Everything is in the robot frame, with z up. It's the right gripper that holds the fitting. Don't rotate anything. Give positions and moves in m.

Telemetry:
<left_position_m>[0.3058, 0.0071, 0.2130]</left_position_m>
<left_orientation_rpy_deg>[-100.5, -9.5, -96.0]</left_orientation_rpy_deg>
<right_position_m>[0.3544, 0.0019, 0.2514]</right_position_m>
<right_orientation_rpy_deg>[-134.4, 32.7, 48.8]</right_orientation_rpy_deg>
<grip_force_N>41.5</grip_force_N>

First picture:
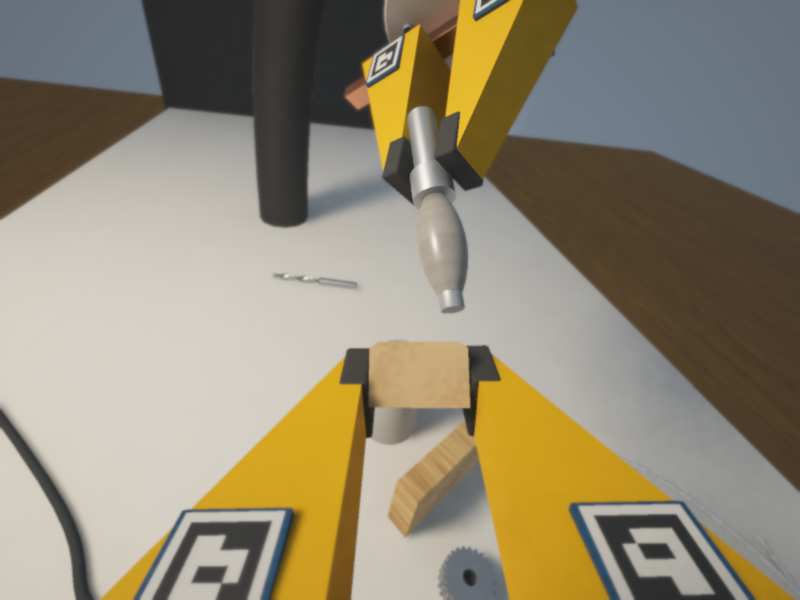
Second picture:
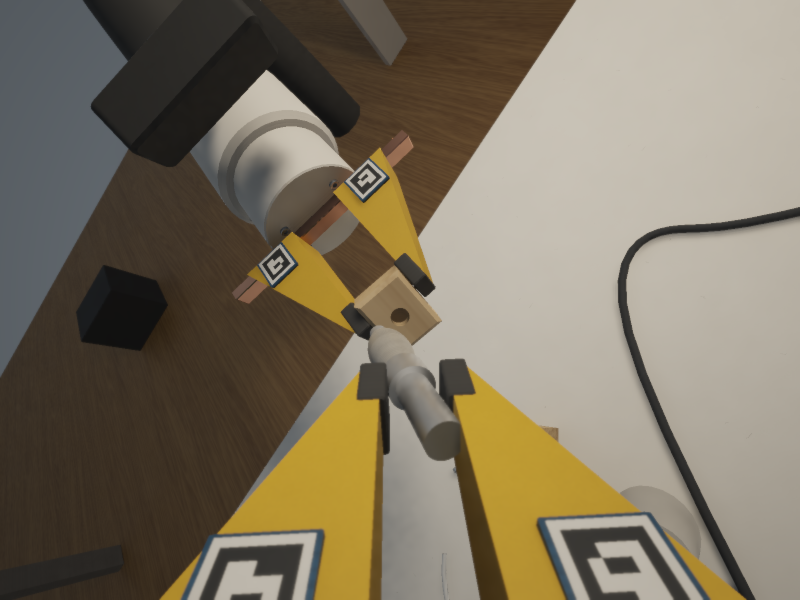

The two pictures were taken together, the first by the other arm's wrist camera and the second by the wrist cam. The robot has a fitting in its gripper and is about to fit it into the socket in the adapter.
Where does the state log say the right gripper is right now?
[0.3544, 0.0019, 0.2514]
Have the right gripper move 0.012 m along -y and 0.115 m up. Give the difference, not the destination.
[0.0000, -0.0120, 0.1150]
